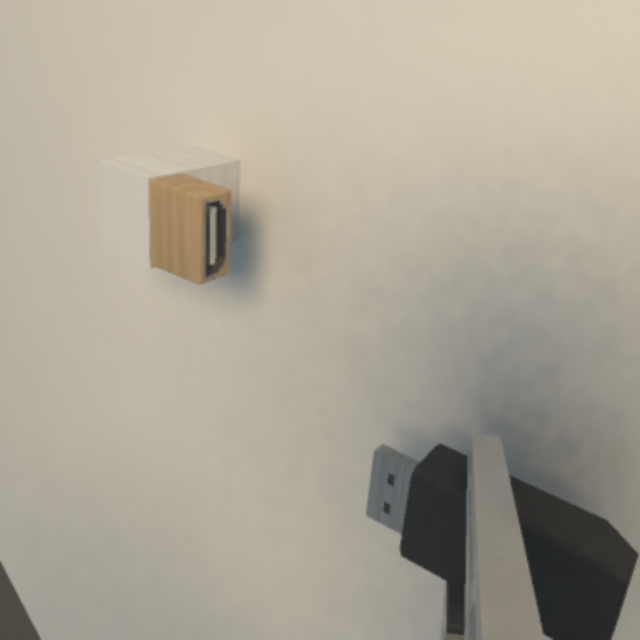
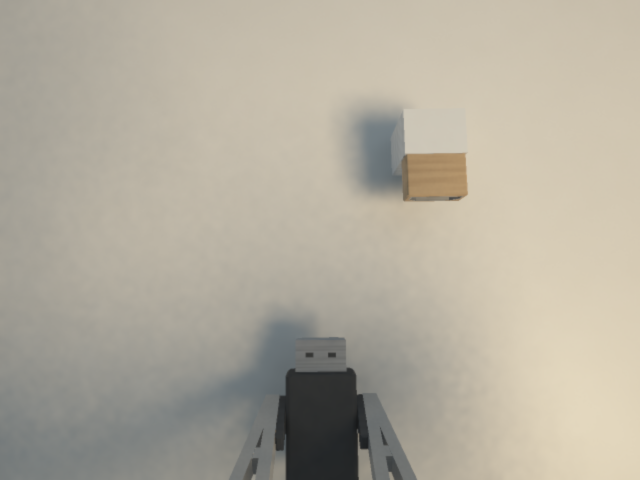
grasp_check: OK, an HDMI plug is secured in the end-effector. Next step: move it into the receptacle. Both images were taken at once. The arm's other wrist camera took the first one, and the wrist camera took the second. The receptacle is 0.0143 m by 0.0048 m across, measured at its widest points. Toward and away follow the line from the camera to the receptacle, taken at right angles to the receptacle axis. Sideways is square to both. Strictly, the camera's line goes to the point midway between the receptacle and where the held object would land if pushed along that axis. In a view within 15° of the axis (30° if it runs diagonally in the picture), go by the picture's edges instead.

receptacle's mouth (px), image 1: (216, 237)
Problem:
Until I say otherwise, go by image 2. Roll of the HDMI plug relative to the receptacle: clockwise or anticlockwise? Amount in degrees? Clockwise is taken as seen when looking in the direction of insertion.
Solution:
1° clockwise
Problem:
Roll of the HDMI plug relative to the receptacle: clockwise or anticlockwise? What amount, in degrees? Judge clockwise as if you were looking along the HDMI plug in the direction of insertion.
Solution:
1° clockwise
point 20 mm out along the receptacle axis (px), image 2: (437, 266)
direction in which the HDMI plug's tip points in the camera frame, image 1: [-0.88, -0.29, 0.37]
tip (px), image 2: (320, 338)
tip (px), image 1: (375, 476)
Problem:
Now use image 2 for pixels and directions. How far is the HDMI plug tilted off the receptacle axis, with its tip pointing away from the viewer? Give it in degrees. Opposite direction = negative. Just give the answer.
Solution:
0
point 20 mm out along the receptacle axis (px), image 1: (301, 269)
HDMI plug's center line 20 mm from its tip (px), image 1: (474, 526)
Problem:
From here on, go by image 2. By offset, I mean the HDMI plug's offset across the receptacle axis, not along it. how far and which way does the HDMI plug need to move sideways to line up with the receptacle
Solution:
34 mm right
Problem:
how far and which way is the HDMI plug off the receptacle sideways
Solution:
34 mm left
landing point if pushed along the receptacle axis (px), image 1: (212, 395)
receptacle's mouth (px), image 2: (434, 198)
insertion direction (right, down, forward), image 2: [-0.01, -0.99, 0.12]
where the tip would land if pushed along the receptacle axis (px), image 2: (318, 200)
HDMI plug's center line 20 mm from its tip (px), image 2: (321, 412)
